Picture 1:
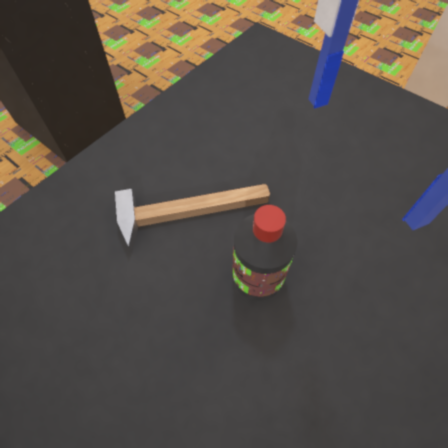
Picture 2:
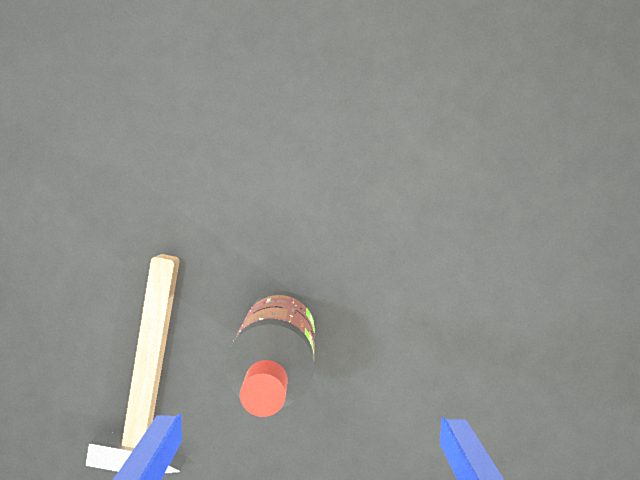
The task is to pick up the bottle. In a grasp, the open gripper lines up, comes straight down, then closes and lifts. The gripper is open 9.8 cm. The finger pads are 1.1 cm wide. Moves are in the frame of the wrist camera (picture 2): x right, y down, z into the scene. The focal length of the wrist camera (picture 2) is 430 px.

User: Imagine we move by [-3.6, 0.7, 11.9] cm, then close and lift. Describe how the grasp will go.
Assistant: It slips out as the fingers close.

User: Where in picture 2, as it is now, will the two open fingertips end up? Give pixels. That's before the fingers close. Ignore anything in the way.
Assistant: [185, 359] and [334, 361]

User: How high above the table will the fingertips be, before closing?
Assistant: 11.5 cm

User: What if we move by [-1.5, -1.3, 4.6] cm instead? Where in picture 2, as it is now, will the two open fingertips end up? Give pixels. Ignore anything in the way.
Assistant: [181, 359] and [383, 362]

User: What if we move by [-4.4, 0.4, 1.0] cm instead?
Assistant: [79, 426] and [324, 429]

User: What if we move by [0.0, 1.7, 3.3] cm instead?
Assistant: [205, 434] and [420, 436]

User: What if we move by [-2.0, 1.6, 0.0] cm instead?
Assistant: [128, 469] and [387, 472]
